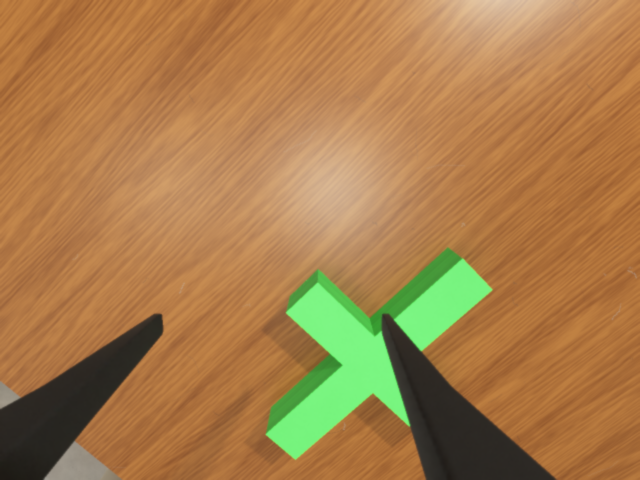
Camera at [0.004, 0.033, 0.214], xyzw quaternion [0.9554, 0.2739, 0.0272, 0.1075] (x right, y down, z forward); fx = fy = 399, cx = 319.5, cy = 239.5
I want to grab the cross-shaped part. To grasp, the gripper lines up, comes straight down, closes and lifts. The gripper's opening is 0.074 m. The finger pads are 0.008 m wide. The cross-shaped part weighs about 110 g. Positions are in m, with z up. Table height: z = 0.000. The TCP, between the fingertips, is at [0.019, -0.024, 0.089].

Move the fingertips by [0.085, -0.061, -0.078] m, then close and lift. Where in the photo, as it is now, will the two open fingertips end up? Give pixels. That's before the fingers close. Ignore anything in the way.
[298, 420] and [425, 420]

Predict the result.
A finger hits the cross-shaped part on the way in.
